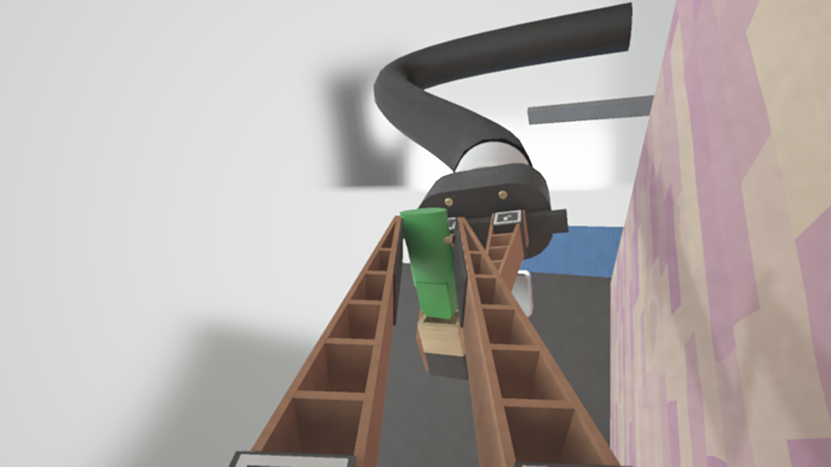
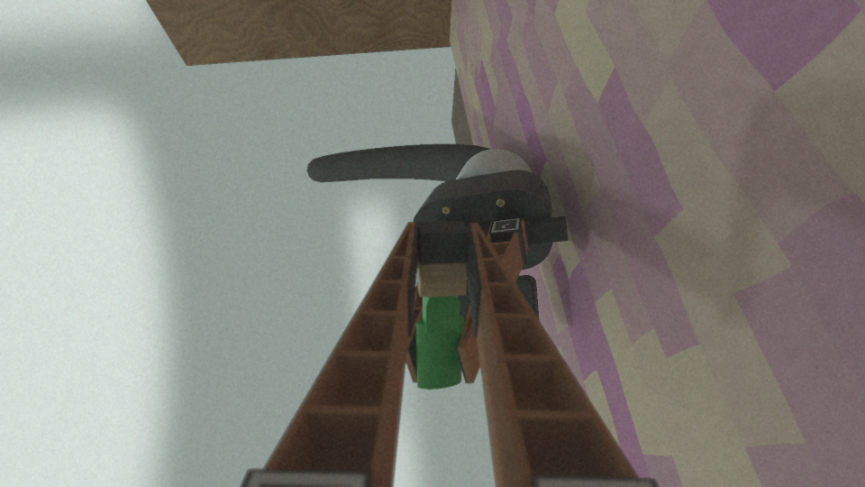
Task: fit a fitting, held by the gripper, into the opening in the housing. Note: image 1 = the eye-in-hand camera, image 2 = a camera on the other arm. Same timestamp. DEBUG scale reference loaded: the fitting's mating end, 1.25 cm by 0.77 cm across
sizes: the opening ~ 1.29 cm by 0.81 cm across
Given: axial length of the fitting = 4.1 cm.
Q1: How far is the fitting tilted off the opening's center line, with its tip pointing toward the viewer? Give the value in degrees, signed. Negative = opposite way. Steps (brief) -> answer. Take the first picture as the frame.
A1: Tip at (441, 313)
30 mm back along its center line: (427, 240)
If it were straight, that would be at (426, 241)
The difference has a component of 1.2 px away from the viewer
At about 1.03 px/mm, that's 1.2 / 1.03 = 1.2 mm
Its tail end leans asin(1.2 / 30) = 2° that way, so its tip points toward the viewer
=> 2

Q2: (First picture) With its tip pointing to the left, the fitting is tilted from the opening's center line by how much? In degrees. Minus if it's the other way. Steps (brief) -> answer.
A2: Tip at (441, 313)
30 mm back along its center line: (427, 240)
If it were straight, that would be at (426, 241)
The difference has a component of 1.5 px to the right
At about 2.82 px/mm, that's 1.5 / 2.82 = 0.5 mm
Its tail end leans asin(0.5 / 30) = 1° that way, so its tip points to the left
=> 1

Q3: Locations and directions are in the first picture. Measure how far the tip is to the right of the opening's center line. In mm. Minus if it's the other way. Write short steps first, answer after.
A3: Tip at (441, 313), opening at (442, 317)
Gap along the axis ≈ 1.6 mm
Pushed straight in, it lands at (442, 317)
Its miss has a component of 0.1 px to the right
Scale that way ≈ 2.62 px/mm
Offset = 0.1 / 2.62 = 0.0 mm
=> 0.0

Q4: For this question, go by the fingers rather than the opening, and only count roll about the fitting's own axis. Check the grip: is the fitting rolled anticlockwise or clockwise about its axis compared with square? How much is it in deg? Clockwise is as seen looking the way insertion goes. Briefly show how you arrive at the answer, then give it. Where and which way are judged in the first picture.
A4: Across its tip, its midline runs from (430, 312) to (453, 314)
Square in the fingers, that would run from (429, 315) to (454, 311)
So it's rolled about 28° clockwise
=> 28° clockwise
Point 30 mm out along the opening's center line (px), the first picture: (427, 245)
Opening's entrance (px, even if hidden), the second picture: (440, 288)
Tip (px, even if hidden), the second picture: (440, 292)
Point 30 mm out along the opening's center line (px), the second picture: (439, 355)
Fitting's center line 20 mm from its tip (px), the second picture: (440, 338)
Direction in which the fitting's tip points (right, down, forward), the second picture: [0.01, -0.94, -0.34]
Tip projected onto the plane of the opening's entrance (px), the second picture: (441, 288)
